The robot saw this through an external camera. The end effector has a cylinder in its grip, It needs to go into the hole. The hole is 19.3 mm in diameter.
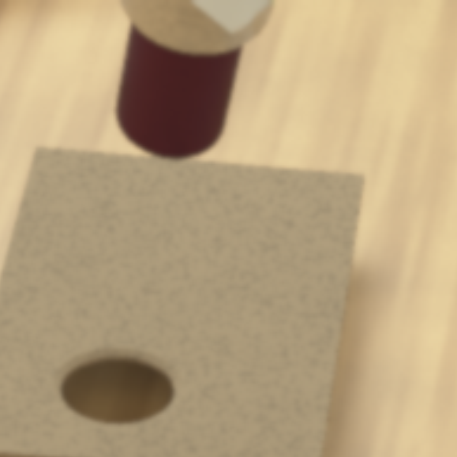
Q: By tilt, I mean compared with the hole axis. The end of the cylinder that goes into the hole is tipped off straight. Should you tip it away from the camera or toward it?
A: toward

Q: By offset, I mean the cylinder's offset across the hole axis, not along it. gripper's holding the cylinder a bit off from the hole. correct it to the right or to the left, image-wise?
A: to the left

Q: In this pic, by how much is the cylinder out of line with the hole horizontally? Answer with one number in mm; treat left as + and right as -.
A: -7.5 mm

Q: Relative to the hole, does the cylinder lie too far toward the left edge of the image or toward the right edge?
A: It lies too far toward the right edge.

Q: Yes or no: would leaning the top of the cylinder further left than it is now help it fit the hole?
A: yes

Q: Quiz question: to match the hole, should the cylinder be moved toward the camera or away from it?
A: Toward it

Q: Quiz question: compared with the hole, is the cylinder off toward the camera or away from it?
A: Away from it
